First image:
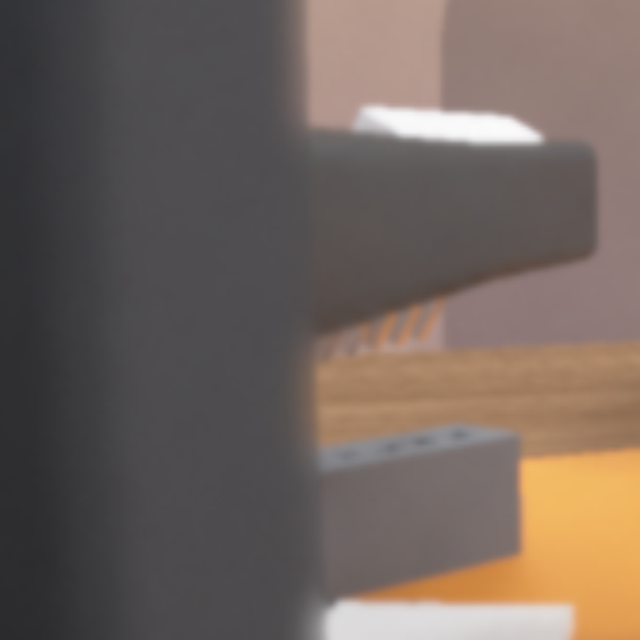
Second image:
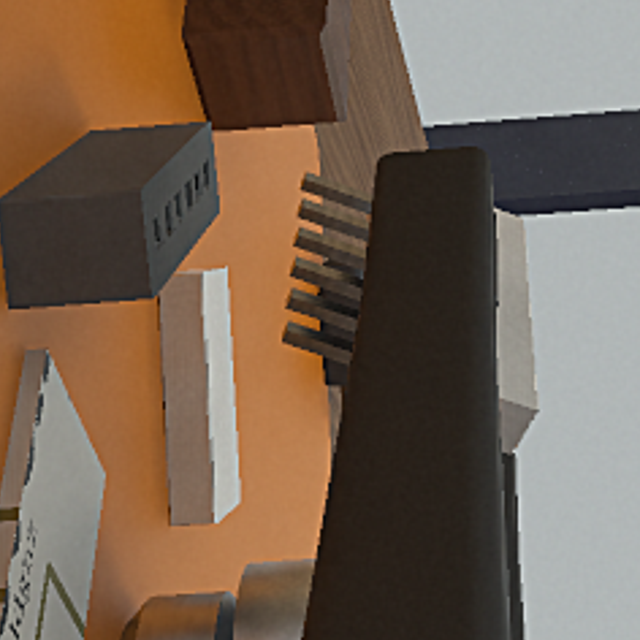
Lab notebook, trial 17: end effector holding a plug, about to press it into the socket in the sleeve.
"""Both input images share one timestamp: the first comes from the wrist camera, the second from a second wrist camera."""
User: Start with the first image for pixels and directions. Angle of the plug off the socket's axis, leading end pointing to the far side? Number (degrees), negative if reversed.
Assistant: 15

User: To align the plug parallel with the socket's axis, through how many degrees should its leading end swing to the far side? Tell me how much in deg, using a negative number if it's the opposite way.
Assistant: -15

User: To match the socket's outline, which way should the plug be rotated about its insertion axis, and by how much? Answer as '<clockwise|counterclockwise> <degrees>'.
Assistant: clockwise 22

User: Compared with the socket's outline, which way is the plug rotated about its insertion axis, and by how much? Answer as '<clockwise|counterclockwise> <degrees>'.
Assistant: counterclockwise 22
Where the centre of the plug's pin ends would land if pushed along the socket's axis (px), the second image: (180, 259)
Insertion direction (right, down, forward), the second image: [-1.00, 0.08, 0.04]

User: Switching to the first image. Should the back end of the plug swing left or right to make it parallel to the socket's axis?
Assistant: Left
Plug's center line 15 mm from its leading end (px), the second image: (430, 298)
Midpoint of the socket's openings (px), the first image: (367, 450)

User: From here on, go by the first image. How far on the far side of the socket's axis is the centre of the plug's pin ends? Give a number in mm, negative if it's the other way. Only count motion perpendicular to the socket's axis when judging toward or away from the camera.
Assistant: -6.8
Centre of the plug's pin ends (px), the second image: (294, 251)
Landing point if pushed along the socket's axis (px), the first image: (362, 462)
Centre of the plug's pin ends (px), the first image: (358, 349)
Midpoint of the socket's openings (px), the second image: (184, 201)
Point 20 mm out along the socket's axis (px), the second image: (375, 186)
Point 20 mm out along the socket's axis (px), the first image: (361, 262)

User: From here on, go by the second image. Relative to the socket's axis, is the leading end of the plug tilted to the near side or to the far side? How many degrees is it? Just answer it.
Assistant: 19° to the near side
